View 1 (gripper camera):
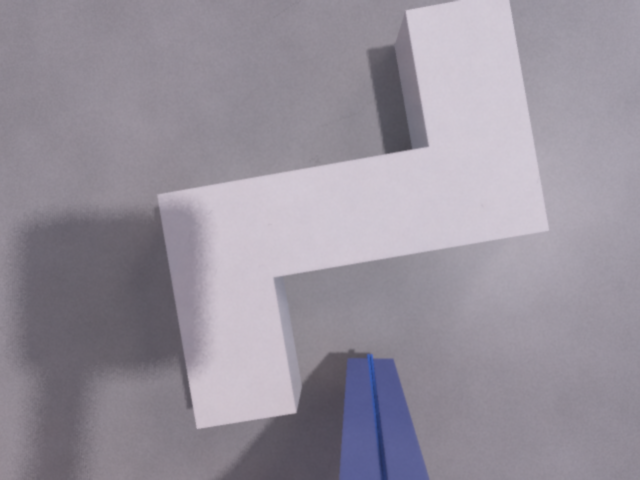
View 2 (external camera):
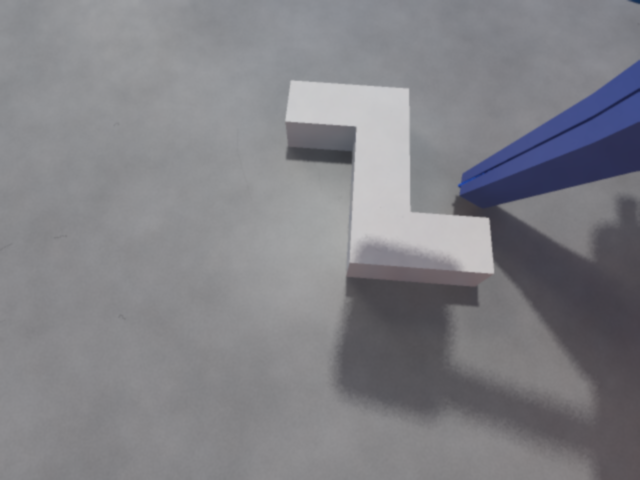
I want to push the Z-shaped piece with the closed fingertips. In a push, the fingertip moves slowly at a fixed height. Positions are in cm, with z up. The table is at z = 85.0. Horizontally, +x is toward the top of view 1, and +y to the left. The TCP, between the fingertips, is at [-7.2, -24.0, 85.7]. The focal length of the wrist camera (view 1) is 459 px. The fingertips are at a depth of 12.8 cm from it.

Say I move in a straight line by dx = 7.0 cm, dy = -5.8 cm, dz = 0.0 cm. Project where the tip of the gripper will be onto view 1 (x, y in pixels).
[578, 120]

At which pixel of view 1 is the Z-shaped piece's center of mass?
[349, 214]

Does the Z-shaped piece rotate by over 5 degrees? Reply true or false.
true

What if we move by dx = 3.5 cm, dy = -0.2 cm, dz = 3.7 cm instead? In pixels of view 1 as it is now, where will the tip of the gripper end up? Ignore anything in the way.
[393, 253]

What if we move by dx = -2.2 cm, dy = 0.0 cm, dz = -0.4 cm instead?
[367, 447]

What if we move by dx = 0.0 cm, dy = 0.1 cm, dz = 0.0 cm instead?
[364, 375]

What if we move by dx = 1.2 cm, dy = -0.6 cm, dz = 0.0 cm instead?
[389, 331]
